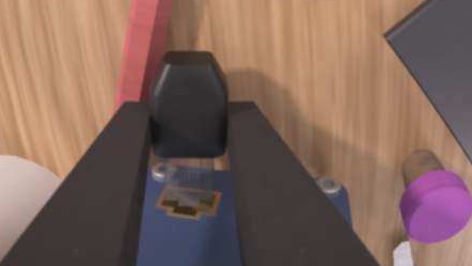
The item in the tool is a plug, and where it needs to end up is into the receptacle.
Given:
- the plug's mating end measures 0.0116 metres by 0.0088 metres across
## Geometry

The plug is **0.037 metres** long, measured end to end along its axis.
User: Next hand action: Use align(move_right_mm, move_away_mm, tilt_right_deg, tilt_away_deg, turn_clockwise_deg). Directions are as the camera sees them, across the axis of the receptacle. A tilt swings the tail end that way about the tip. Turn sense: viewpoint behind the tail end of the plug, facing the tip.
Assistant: align(0.0, -1.6, 0, 0, 13)
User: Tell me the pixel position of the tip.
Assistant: [189, 193]
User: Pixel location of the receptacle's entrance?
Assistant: [188, 200]
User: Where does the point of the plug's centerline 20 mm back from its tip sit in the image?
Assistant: [189, 125]
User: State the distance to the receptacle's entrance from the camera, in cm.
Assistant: 11.4 cm
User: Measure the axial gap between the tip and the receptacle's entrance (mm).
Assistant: 1
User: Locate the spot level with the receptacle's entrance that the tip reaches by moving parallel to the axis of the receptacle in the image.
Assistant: [189, 196]
